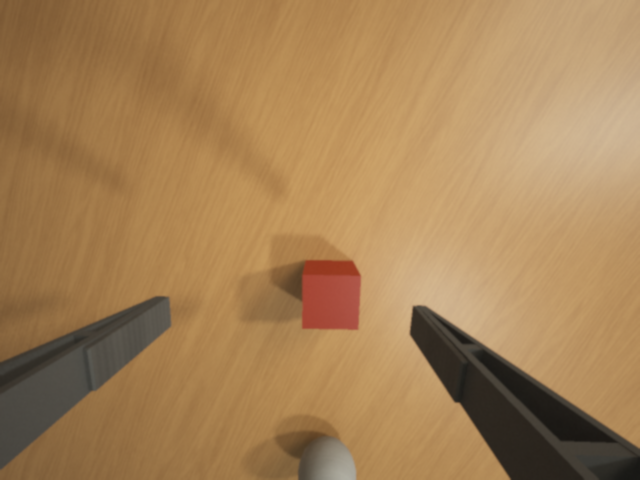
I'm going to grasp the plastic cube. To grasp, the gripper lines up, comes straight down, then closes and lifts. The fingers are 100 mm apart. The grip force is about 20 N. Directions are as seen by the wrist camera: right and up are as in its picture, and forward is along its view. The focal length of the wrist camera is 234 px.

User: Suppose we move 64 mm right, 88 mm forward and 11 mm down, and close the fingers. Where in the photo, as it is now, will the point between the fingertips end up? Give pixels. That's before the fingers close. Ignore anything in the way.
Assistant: (385, 294)

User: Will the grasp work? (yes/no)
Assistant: no
